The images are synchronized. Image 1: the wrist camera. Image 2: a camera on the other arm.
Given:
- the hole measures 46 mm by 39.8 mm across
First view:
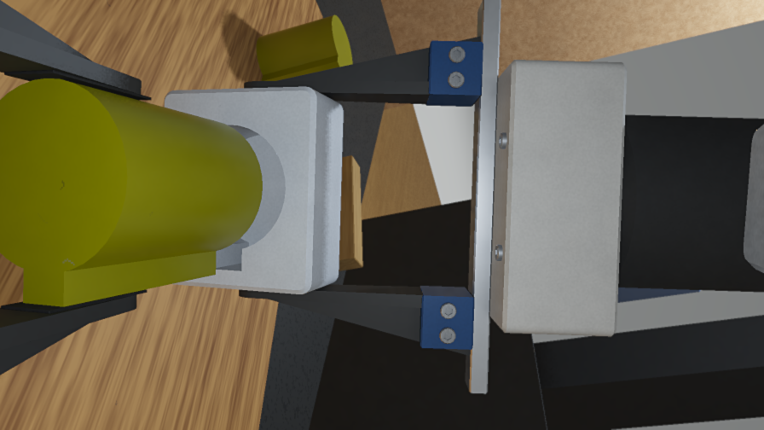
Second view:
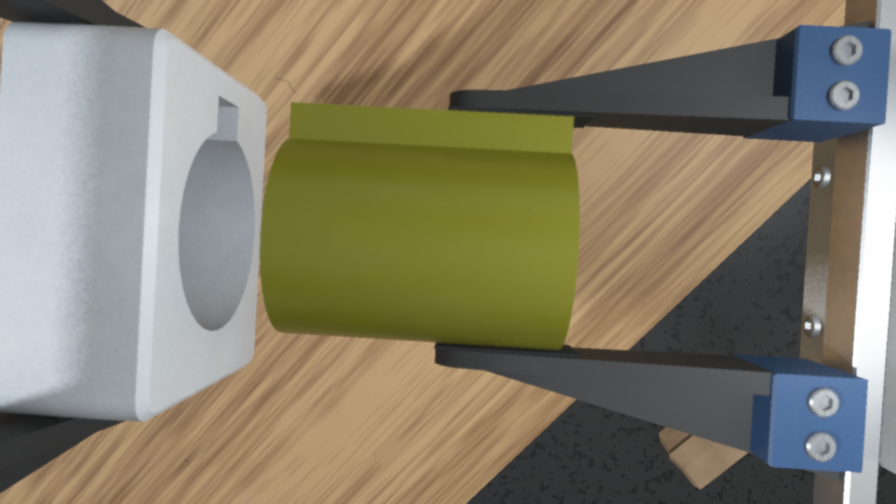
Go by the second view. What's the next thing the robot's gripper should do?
It's lined up and straight, so slide it straight in.
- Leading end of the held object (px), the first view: (202, 186)
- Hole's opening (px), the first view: (227, 187)
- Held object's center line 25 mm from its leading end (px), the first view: (144, 182)
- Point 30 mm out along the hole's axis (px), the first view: (167, 184)
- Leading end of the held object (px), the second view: (290, 235)
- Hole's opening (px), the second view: (222, 231)
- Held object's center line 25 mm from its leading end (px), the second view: (415, 242)
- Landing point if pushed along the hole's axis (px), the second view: (222, 231)
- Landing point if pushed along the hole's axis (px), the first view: (227, 187)
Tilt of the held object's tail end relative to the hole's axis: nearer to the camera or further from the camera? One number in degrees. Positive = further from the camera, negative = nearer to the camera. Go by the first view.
0
